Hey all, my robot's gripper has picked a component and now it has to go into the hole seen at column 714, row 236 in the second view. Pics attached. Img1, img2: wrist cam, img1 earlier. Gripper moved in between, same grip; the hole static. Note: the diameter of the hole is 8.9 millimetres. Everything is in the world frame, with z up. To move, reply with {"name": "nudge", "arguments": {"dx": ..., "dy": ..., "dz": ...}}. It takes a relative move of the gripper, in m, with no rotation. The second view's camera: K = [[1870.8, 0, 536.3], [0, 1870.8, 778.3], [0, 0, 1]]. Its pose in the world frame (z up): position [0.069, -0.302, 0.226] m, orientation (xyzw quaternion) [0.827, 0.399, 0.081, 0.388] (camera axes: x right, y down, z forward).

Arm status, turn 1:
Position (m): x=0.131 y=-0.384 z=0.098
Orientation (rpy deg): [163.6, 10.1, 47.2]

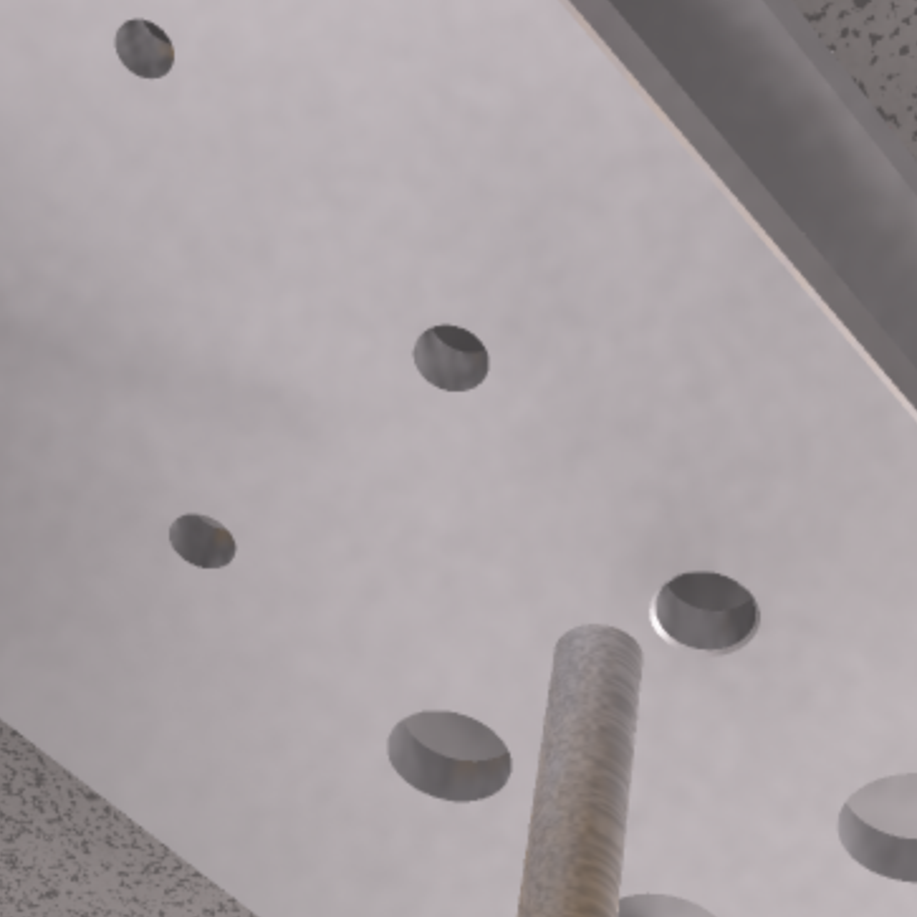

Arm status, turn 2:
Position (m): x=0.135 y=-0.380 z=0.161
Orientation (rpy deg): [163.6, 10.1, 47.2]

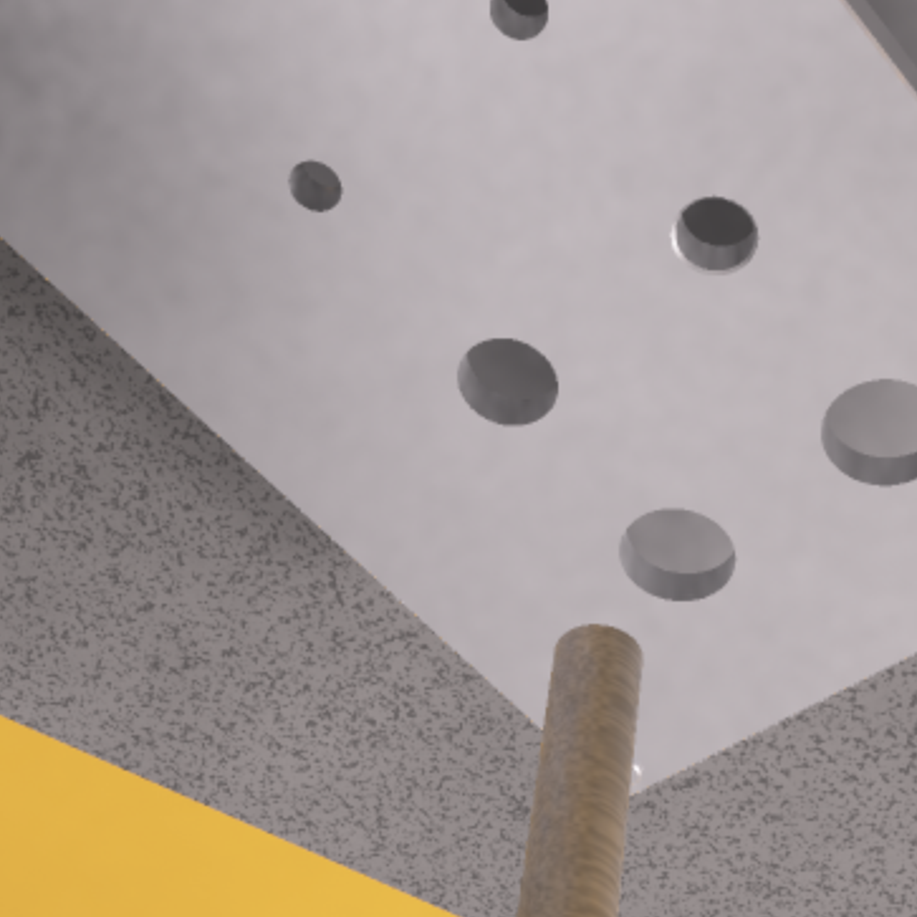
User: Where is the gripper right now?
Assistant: x=0.135 y=-0.380 z=0.161
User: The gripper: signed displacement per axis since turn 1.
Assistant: x=0.004 y=0.004 z=0.063
